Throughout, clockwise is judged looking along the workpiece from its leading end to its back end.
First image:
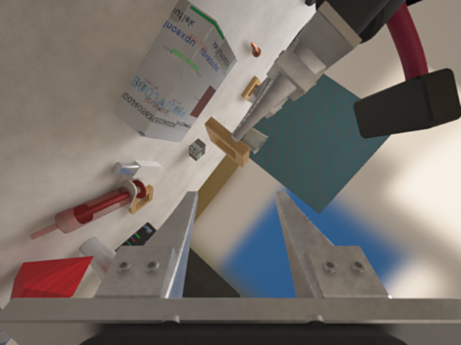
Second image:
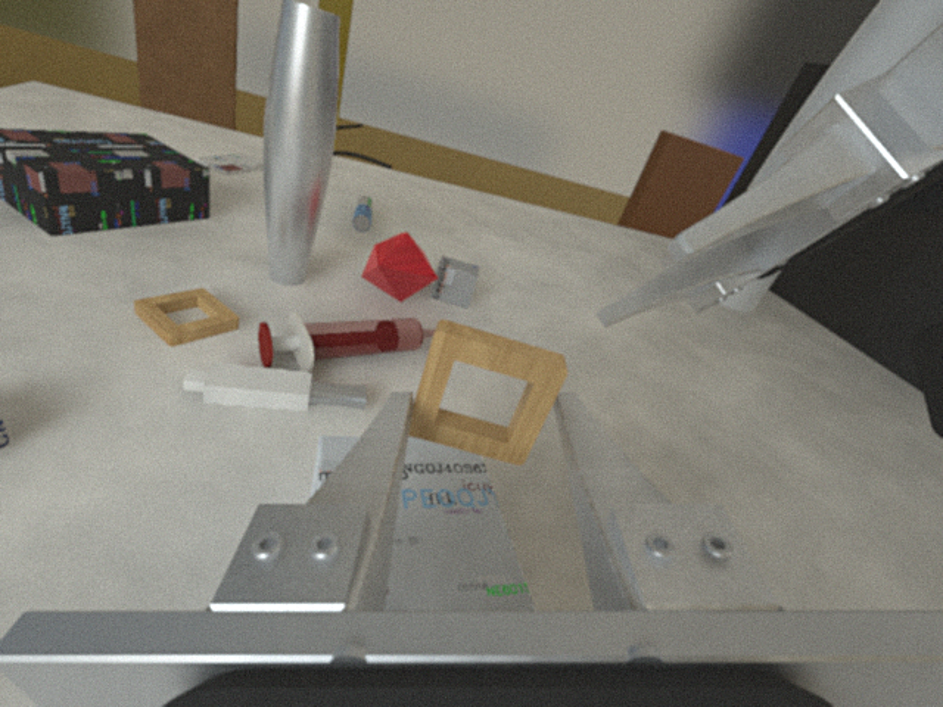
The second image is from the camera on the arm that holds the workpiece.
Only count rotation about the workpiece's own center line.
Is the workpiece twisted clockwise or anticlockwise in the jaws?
anticlockwise

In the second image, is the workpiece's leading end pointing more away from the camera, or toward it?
away
